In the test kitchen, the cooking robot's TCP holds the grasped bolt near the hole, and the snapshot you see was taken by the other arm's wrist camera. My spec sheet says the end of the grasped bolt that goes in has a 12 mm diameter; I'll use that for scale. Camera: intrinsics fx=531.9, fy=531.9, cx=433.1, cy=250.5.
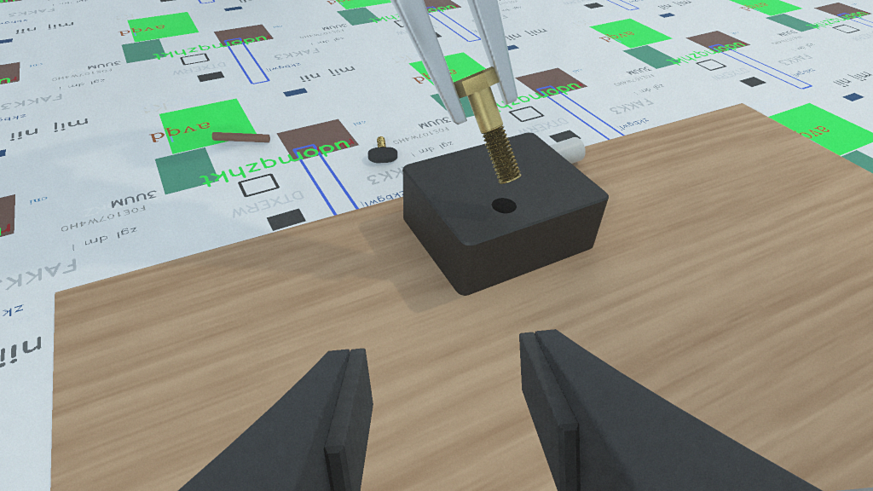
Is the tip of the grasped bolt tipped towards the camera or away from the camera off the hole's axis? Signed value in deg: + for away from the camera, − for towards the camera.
-22

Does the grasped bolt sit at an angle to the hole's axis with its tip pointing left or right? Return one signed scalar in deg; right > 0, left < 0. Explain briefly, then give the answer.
Tip at (510, 179)
50 mm back along its center line: (474, 80)
If it were straight, that would be at (524, 83)
The difference has a component of 51.7 px left
At about 2.24 px/mm, that's 51.7 / 2.24 = 23.1 mm
Its tail end leans asin(23.1 / 50) = 28° that way, so its tip points right
Final answer: +28
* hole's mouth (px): (504, 205)
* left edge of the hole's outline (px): (491, 203)
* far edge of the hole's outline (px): (505, 198)
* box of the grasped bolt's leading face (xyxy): [499, 174, 521, 184]
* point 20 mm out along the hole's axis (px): (508, 173)
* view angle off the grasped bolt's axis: 78°
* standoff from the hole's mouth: 17.4 mm
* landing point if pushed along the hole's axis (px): (506, 207)
